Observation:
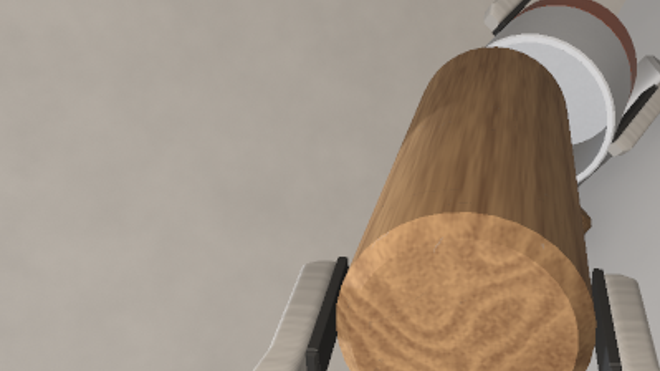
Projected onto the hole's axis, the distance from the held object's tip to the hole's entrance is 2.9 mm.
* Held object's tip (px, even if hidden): (493, 119)
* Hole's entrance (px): (531, 117)
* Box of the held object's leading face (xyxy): [430, 55, 556, 178]
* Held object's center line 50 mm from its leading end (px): (479, 224)
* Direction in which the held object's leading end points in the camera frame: [0.07, -0.46, 0.89]
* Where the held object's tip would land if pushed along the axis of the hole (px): (497, 114)
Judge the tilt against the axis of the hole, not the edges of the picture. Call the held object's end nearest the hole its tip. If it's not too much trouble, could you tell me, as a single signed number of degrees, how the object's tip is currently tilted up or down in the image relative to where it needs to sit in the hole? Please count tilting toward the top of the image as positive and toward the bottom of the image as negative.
-3°
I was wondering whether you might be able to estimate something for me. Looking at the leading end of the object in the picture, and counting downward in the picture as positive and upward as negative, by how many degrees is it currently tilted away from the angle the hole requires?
+3°
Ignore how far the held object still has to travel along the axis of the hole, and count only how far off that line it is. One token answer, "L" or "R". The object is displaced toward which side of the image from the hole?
L
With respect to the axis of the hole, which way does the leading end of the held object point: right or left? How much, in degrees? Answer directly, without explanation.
Left, 13°
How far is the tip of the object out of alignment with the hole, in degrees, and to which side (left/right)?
13 degrees, left
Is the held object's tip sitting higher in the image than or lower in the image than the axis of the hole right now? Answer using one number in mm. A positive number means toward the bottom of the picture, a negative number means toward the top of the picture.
0.0
